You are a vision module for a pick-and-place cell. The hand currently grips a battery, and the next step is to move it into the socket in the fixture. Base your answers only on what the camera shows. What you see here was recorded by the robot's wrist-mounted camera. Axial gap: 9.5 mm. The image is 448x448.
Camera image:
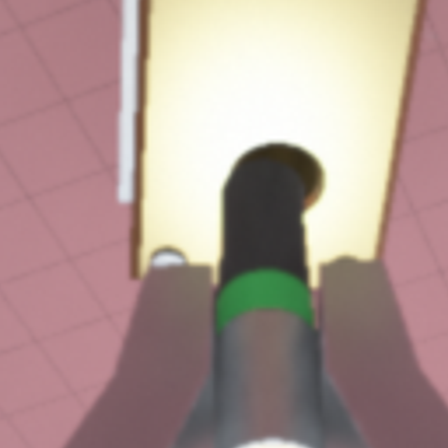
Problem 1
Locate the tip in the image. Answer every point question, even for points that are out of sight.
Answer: (261, 192)

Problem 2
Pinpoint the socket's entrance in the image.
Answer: (277, 181)

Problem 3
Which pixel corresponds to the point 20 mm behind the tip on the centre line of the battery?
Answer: (265, 303)

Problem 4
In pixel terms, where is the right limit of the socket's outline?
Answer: (319, 180)

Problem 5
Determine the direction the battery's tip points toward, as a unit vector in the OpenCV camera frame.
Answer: [-0.06, -0.52, 0.85]

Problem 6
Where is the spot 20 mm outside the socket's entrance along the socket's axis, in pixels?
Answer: (280, 282)

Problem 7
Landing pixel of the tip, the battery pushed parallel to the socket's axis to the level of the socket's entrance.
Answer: (261, 148)

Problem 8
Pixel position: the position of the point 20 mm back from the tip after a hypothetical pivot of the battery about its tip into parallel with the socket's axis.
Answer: (263, 303)

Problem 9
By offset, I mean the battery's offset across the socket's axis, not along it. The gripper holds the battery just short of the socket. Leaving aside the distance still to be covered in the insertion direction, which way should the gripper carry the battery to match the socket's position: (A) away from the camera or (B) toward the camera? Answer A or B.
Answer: A

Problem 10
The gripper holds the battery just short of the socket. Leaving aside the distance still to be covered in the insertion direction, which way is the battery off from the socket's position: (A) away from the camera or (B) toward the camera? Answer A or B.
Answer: B

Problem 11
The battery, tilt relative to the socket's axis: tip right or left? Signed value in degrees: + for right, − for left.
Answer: -1

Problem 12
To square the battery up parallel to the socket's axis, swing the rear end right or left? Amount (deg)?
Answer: 1° left

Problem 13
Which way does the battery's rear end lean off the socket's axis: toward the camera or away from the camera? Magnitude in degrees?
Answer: 0°

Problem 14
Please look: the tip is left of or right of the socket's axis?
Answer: Left

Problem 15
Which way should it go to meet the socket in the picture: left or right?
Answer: Right
